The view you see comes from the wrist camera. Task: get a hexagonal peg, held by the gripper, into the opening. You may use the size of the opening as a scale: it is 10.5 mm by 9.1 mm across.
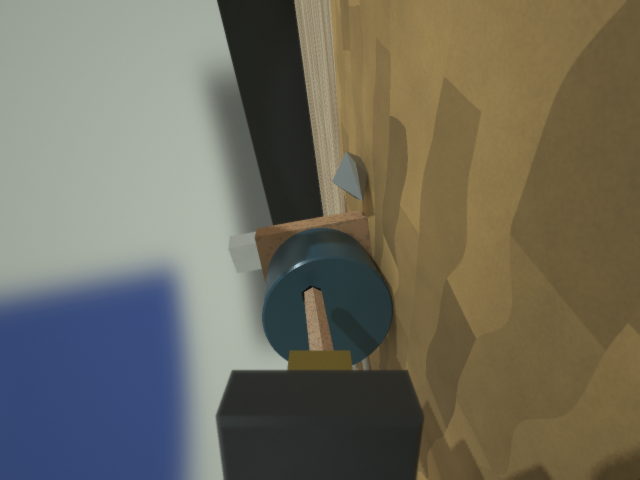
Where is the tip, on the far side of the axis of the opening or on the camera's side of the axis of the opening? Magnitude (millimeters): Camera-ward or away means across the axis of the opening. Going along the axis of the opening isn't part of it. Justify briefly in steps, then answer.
Tip at [312, 295], opening at [312, 295]
Gap along the axis ≈ 8.7 mm
Pushed straight in, it lands at [311, 286]
Its miss has a component of 9.0 px towards the camera
Scale that way ≈ 1.86 px/mm
Offset = 9.0 / 1.86 = 4.8 mm
So: camera's side, 4.8 mm
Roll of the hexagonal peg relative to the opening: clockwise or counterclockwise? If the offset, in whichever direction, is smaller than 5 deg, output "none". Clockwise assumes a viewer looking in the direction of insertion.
clockwise
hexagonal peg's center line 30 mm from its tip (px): [319, 336]
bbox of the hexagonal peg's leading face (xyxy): [305, 288, 320, 302]
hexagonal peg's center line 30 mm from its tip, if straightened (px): [318, 334]
